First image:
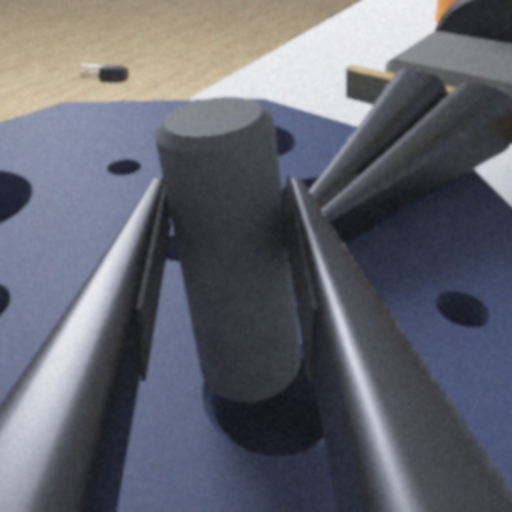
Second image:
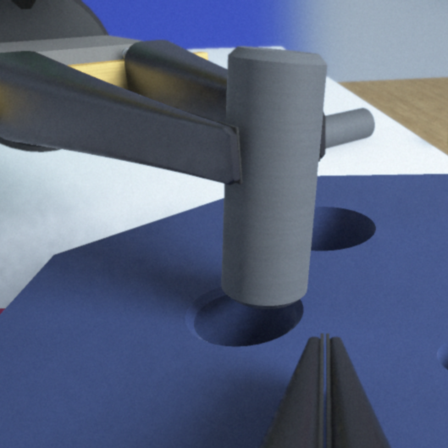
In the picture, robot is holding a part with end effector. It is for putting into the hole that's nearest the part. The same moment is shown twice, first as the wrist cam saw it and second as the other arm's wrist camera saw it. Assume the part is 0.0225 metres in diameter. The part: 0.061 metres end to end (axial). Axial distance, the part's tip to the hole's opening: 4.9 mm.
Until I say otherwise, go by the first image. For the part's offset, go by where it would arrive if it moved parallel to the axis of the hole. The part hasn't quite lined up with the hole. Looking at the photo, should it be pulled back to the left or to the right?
It should be pulled back to the right.
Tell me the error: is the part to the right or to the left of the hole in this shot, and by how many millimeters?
To the left, 5.0 millimeters
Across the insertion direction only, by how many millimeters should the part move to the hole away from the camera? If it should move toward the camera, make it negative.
-2.2 mm
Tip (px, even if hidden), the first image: (251, 364)
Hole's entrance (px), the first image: (272, 391)
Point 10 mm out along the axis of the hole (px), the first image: (274, 356)
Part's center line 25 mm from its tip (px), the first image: (236, 272)
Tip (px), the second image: (264, 292)
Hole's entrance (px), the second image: (245, 311)
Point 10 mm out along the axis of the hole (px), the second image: (242, 278)
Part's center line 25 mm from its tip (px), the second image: (269, 202)
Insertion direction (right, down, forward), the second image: [0.00, 0.89, 0.45]
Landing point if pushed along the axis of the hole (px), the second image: (265, 308)
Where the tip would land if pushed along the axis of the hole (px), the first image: (250, 381)
